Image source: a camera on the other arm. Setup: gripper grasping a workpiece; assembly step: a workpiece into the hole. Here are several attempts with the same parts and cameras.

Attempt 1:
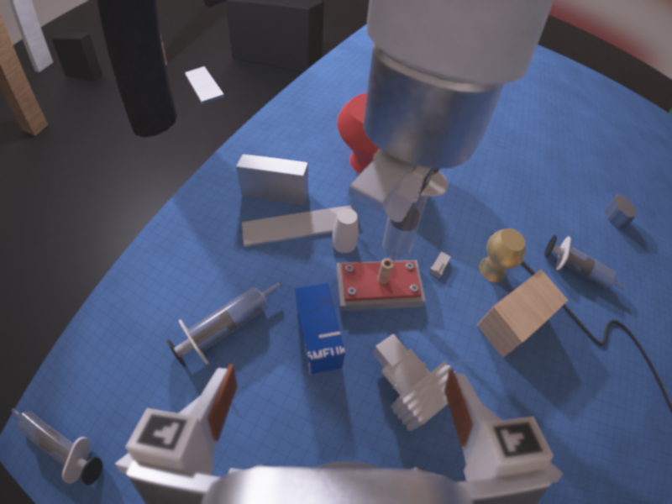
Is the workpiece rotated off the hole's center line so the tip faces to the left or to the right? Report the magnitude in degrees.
1° right
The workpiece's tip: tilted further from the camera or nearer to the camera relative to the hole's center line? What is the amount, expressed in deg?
1° nearer
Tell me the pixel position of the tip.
(392, 262)

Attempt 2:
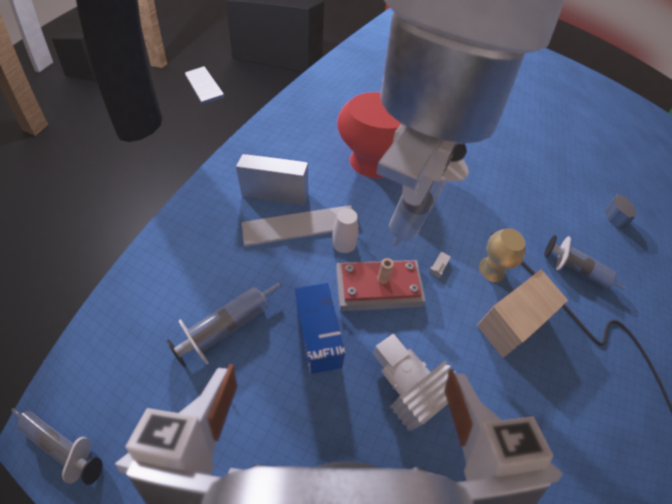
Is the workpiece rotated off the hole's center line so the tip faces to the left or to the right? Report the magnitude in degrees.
6° left
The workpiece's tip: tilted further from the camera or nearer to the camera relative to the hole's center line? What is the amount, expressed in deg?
2° further
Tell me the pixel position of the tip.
(395, 243)

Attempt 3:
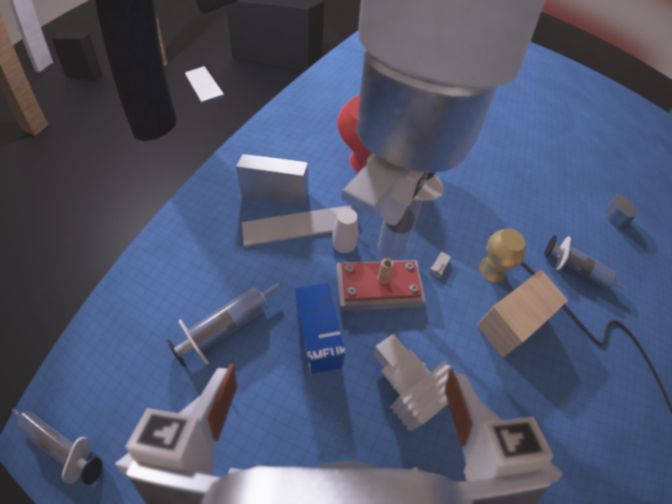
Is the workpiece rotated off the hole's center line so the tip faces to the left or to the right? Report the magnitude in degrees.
0°
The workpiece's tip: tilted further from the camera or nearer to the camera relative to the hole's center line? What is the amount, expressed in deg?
0°
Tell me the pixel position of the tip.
(387, 262)

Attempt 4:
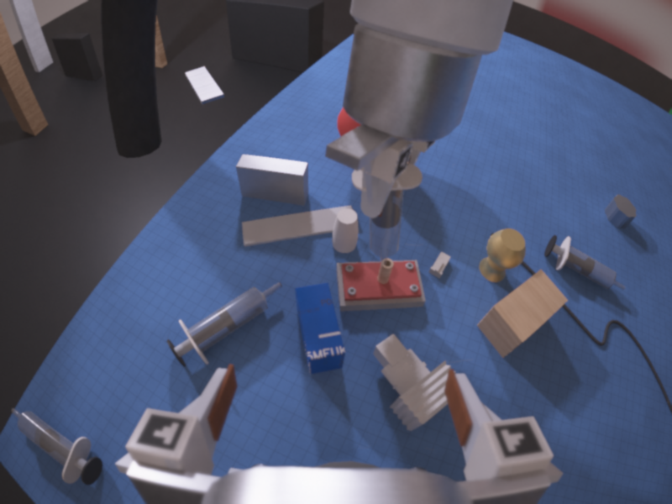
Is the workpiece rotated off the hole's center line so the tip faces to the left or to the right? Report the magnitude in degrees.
7° right
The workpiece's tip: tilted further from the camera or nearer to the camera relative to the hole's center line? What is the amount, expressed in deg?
1° nearer
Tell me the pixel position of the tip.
(383, 262)

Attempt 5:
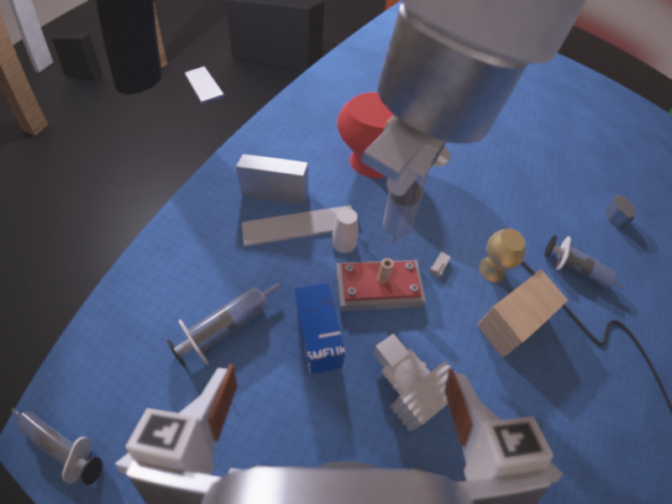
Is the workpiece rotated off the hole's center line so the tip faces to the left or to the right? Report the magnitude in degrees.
1° right
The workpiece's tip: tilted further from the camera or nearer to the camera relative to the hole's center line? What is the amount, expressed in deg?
1° nearer
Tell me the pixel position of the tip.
(393, 243)

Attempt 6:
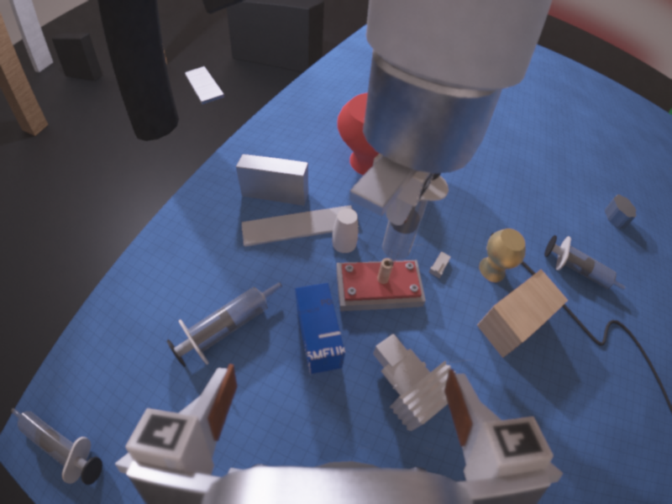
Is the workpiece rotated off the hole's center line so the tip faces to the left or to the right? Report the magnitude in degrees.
0°
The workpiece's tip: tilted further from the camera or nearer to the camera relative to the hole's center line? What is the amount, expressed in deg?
0°
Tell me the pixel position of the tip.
(391, 263)

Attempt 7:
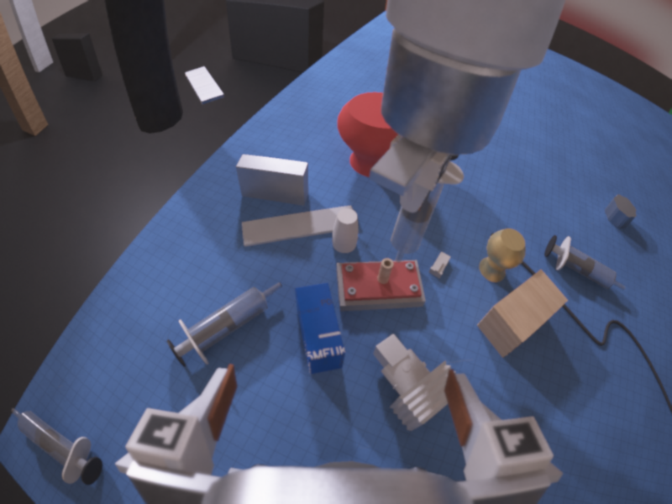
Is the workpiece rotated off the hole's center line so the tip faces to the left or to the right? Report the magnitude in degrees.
2° left
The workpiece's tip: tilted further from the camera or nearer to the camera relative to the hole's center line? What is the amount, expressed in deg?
7° nearer
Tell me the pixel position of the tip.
(398, 260)

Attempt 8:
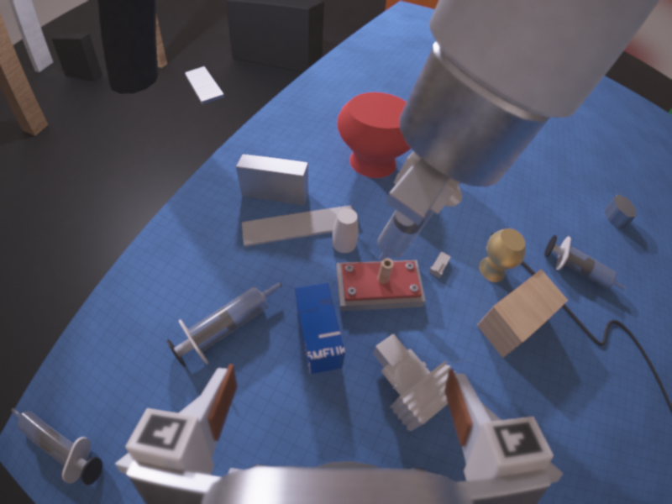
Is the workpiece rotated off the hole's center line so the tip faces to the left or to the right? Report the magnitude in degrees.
11° left
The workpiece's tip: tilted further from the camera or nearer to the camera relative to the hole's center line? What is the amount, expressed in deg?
1° further
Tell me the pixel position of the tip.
(382, 258)
